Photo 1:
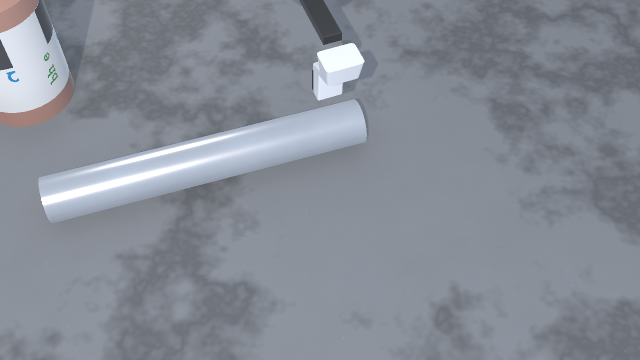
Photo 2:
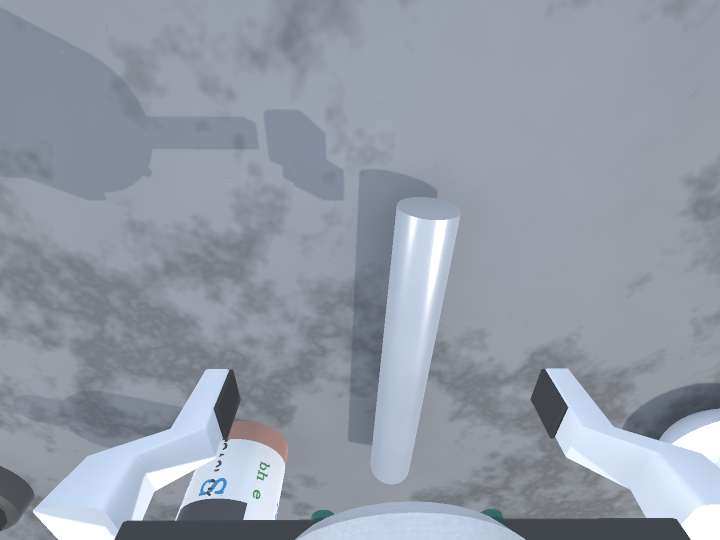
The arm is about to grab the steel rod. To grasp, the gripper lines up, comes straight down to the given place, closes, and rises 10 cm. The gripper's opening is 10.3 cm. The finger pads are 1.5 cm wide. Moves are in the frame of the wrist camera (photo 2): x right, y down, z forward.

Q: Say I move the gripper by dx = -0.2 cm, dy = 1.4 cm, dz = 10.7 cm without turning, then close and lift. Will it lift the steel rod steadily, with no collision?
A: Yes.

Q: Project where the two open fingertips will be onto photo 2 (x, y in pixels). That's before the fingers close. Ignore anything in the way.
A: (291, 352) and (450, 352)

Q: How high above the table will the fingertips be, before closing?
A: 0.5 cm
